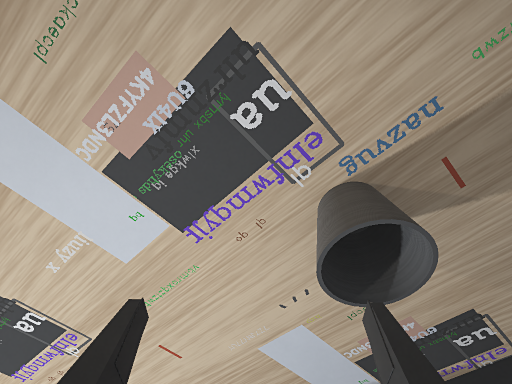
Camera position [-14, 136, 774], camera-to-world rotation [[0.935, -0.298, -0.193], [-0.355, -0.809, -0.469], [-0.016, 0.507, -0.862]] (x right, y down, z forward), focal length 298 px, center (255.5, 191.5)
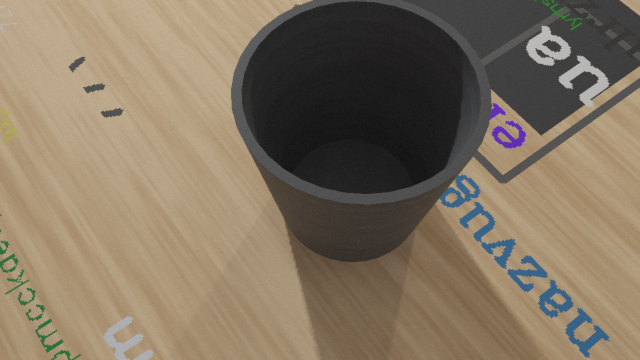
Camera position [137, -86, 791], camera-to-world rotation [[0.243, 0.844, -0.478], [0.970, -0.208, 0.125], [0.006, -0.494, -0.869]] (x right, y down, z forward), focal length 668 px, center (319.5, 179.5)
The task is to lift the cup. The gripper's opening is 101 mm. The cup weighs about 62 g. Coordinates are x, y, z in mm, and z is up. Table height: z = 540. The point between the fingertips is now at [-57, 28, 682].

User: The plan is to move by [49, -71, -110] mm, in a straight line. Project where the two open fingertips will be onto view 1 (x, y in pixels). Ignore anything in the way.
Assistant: [281, 239] and [399, 240]

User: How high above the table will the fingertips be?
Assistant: 32 mm

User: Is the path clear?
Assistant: No.

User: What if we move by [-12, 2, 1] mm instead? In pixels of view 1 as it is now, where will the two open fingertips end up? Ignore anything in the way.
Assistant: [121, 312] and [339, 315]

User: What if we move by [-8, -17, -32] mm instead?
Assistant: [167, 282] and [340, 284]

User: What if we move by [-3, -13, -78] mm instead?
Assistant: [188, 227] and [330, 229]

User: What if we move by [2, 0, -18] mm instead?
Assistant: [160, 276] and [357, 279]

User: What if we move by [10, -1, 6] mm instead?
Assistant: [162, 316] and [392, 319]

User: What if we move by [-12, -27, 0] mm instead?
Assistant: [153, 345] and [350, 348]

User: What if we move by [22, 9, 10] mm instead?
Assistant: [174, 302] and [424, 306]
